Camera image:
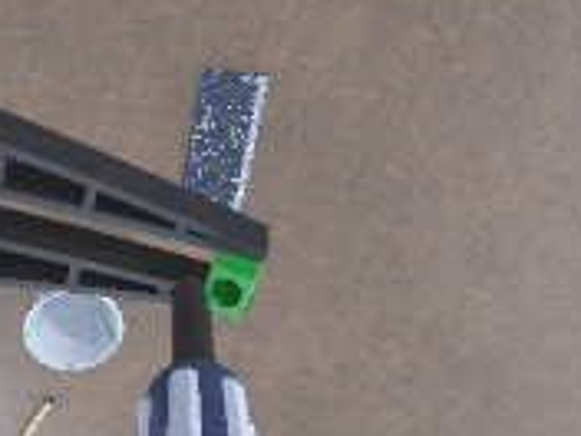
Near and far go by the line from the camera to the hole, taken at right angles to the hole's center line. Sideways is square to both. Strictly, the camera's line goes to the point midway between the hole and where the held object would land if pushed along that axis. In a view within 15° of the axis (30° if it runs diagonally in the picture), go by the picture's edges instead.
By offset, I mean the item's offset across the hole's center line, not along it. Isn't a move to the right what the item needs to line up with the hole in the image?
Yes
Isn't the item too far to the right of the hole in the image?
No
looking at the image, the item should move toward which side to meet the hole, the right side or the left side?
the right side
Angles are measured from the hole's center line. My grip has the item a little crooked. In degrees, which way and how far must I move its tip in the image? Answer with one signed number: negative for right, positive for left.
-8.9°
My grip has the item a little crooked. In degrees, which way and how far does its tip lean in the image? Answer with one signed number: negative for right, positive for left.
8.9°
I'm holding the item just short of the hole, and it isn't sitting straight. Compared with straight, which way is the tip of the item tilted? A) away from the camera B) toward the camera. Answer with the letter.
A
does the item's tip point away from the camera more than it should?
yes
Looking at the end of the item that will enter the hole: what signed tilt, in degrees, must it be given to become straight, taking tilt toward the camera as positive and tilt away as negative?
18.6°
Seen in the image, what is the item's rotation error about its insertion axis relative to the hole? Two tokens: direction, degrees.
anticlockwise 23.9
